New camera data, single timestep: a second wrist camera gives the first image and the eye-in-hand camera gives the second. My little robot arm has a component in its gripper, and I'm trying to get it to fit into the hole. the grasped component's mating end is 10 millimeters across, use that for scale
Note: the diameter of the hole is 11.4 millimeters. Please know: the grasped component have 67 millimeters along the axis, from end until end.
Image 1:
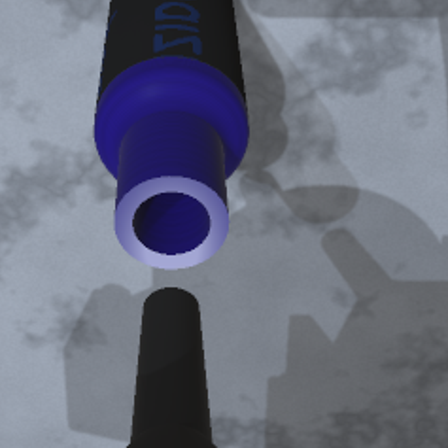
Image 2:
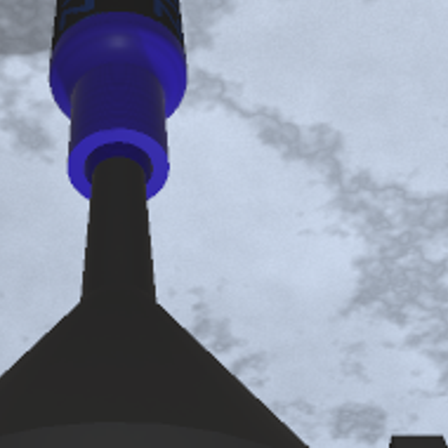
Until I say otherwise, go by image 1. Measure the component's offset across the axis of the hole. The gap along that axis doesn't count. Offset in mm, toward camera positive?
-7.3 mm
